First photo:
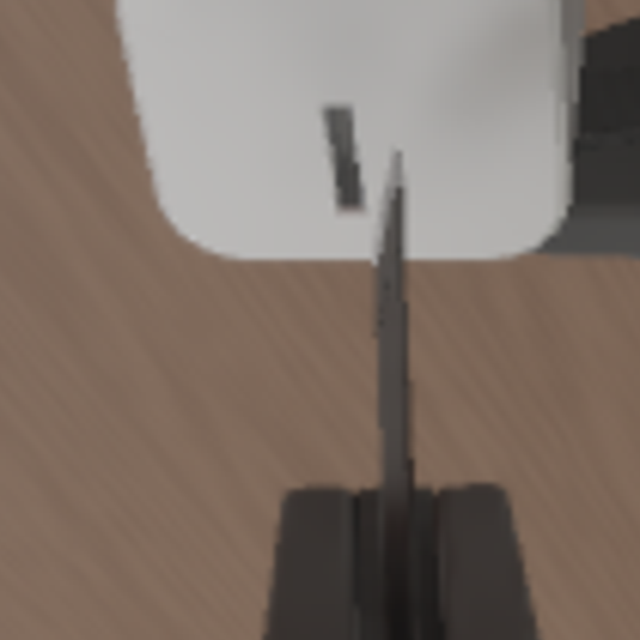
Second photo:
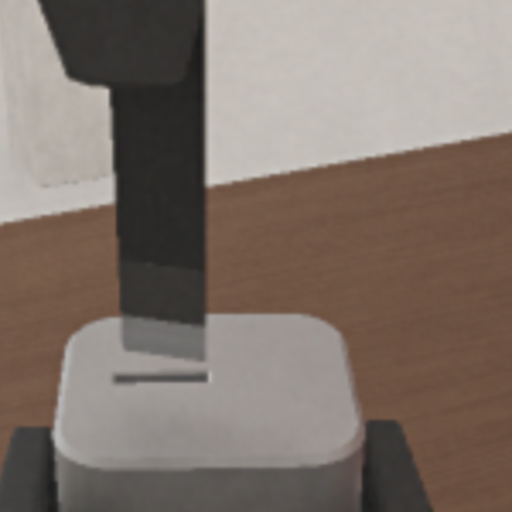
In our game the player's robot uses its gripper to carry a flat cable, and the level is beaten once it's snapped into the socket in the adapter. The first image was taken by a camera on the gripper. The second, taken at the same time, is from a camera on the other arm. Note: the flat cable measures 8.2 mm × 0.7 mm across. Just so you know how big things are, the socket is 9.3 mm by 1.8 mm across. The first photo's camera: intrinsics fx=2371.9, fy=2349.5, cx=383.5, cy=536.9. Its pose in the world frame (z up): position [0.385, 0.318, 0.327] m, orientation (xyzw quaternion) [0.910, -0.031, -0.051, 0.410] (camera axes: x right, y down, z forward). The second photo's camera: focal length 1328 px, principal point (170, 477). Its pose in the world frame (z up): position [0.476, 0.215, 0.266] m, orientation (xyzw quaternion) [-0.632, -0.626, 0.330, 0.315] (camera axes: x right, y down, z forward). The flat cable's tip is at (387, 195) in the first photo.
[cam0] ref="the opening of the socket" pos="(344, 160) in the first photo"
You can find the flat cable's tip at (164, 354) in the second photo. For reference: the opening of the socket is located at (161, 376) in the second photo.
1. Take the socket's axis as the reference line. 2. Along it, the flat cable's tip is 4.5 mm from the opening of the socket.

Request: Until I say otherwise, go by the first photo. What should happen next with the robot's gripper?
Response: Tilt the flat cable's back end 7° left, pivoting on its tip. Twist it 16° counterclockwise, as seen from its back end. Shift the flat cable 3.4 mm left and 1.3 mm away from the camera. Then slide it straight in.

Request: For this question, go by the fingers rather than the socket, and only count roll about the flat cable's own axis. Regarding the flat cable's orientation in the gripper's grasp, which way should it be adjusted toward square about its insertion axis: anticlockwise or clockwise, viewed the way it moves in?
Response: Anticlockwise
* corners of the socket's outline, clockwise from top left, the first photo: (324, 107), (349, 107), (363, 210), (339, 210)
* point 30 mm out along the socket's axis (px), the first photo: (288, 468)
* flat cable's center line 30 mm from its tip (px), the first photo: (397, 514)
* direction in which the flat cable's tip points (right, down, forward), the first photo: [-0.02, -0.74, 0.67]
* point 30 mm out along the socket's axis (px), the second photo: (152, 74)
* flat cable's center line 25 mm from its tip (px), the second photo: (157, 107)
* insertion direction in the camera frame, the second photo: [0.02, 0.83, 0.55]
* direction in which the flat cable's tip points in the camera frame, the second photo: [0.02, 0.76, 0.65]
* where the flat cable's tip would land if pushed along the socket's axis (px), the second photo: (165, 394)
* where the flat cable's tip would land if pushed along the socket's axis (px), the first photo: (394, 154)

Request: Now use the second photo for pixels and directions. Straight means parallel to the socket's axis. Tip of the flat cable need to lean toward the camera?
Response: Yes
